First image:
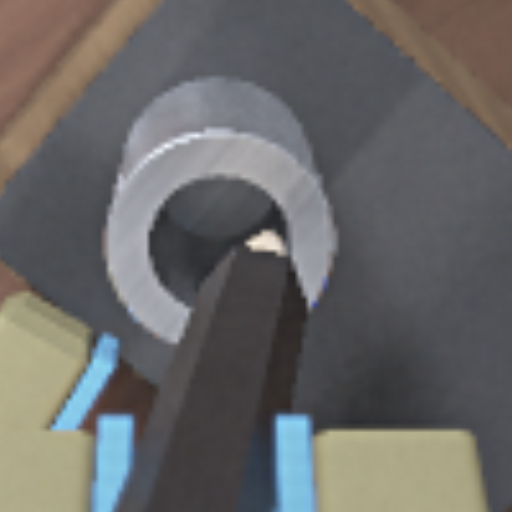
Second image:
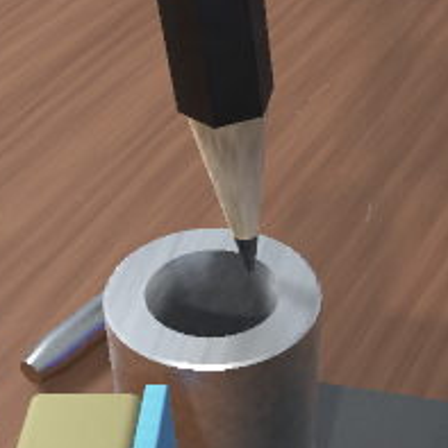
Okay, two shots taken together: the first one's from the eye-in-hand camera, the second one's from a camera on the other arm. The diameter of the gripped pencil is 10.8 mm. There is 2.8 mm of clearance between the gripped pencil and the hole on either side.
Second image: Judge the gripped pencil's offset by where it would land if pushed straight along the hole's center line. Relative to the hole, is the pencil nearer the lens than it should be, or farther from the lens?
Farther
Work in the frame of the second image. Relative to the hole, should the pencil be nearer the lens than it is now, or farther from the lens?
Nearer
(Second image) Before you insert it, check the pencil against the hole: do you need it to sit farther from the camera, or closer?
Closer
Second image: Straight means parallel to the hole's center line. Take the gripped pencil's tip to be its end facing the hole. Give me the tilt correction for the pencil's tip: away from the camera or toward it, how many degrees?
Toward the camera, 3°
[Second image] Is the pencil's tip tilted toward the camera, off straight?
No.
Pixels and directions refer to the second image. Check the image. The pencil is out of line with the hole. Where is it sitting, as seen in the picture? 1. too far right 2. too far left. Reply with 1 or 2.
1
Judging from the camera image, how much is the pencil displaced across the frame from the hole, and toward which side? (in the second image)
4.7 mm toward the right
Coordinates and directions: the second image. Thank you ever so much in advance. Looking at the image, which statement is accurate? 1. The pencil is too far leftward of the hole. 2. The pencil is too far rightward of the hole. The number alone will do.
2
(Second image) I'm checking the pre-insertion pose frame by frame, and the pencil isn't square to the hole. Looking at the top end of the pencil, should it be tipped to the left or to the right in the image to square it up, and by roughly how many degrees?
To the right, about 5°
